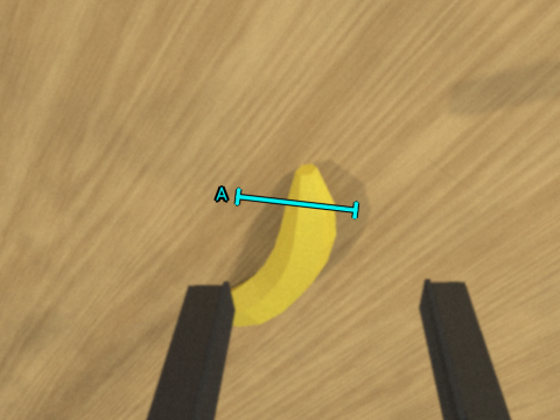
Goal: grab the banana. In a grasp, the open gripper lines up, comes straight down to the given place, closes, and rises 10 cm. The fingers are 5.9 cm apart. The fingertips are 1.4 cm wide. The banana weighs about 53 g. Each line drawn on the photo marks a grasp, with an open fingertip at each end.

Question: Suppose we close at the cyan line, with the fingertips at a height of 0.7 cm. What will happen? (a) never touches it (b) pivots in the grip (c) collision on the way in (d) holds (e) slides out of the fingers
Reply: d
